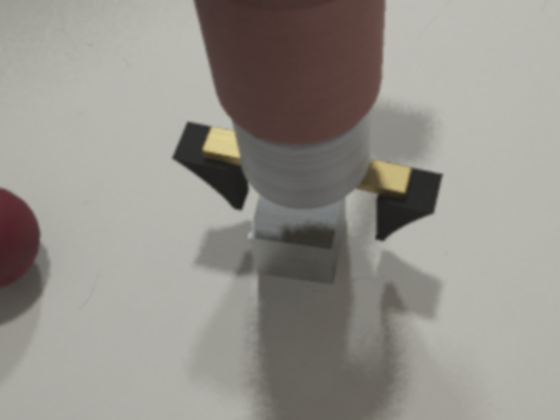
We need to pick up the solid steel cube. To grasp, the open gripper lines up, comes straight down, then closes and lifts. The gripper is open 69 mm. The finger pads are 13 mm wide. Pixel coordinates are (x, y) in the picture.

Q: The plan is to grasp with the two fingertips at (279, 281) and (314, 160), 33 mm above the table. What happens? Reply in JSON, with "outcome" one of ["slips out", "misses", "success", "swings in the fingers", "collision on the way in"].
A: {"outcome": "success"}
